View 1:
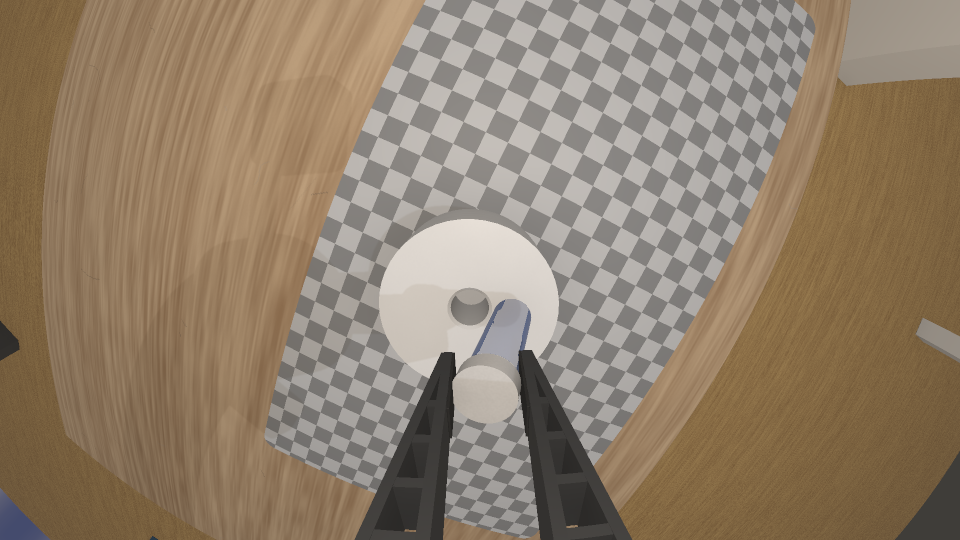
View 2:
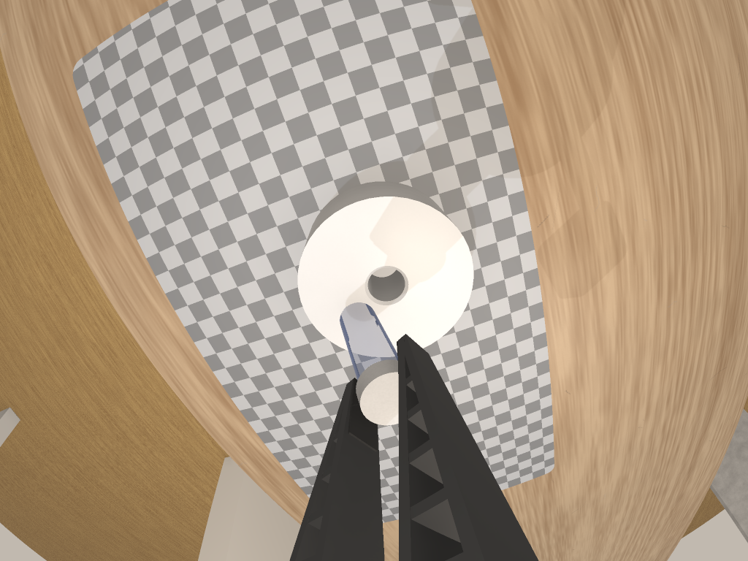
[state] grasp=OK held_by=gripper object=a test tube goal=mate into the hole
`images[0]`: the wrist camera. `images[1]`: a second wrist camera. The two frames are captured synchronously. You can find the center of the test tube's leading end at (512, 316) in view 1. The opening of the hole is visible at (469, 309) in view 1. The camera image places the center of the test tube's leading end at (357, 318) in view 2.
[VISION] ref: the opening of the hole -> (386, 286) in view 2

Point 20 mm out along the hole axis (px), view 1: (468, 325)
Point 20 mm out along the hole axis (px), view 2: (390, 305)
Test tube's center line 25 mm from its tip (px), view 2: (367, 341)
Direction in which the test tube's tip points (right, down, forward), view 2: [-0.22, -0.28, 0.93]
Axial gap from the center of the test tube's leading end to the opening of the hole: 7.9 mm
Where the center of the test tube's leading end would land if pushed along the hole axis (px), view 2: (357, 310)
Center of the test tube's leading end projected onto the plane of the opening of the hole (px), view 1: (511, 310)
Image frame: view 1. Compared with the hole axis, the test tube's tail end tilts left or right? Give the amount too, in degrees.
11 deg left
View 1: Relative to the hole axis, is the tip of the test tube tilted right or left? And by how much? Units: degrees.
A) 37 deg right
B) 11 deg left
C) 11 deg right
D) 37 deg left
C
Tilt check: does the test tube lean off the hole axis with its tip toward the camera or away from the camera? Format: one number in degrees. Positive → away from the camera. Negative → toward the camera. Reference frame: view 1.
1
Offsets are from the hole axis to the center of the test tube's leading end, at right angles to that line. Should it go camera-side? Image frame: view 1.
Yes.
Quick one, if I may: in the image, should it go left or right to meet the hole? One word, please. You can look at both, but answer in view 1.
left
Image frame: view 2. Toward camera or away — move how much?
12.0 mm toward the camera.
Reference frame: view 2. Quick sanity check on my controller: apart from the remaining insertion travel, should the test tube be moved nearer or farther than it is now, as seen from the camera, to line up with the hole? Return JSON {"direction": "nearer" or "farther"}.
{"direction": "nearer"}
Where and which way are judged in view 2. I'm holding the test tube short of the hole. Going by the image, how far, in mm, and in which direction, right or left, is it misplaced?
15.5 mm, left
